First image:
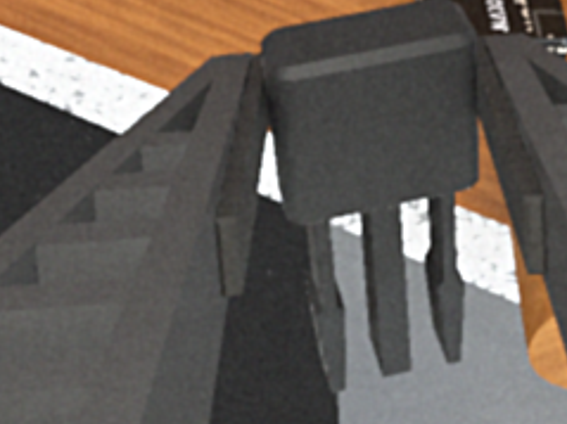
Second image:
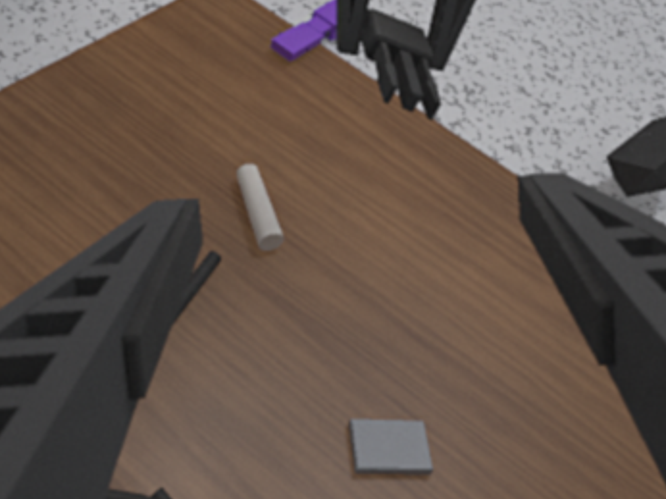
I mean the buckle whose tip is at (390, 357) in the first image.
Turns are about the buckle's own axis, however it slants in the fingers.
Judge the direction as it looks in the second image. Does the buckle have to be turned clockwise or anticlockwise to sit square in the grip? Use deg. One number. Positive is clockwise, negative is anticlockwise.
-12
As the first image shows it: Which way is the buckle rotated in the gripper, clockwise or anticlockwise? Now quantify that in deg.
anticlockwise, 12 degrees
